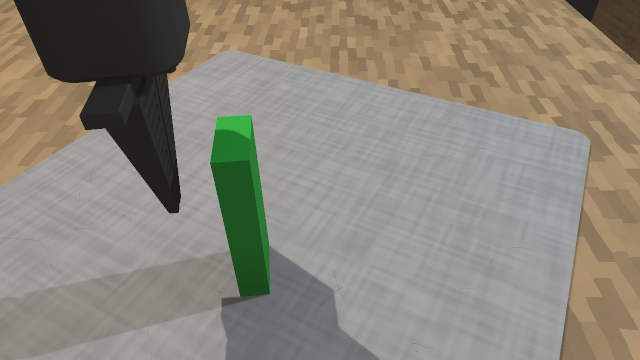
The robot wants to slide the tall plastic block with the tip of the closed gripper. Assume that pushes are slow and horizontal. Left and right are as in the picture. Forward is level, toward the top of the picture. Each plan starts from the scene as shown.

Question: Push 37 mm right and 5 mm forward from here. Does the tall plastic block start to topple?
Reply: Yes.

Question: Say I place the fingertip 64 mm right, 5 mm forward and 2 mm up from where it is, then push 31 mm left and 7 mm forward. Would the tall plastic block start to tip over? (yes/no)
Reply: yes

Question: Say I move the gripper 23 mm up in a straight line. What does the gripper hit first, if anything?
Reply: Nothing
